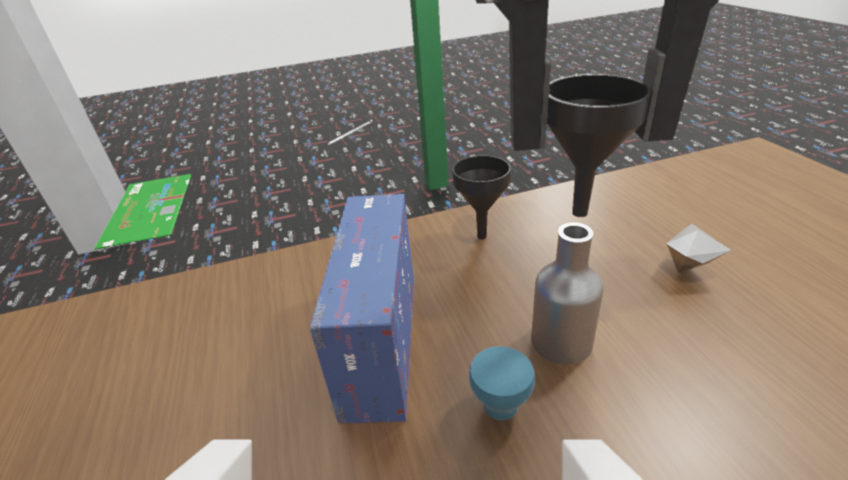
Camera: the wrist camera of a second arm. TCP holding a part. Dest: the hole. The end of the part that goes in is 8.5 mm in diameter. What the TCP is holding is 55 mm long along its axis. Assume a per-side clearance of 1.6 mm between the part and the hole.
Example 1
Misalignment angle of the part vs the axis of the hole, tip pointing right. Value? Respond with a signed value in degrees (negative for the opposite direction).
0
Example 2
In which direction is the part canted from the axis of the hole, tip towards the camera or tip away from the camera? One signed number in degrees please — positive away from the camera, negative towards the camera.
0
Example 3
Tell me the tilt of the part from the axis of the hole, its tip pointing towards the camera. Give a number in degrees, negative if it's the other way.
0
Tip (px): (579, 213)
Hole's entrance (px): (575, 232)
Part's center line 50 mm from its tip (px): (594, 102)
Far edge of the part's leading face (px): (580, 209)
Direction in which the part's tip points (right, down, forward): [0.07, 0.82, 0.57]
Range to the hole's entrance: 22.9 cm
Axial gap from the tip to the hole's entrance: 11 mm
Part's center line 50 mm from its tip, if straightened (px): (594, 102)
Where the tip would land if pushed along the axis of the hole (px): (577, 233)
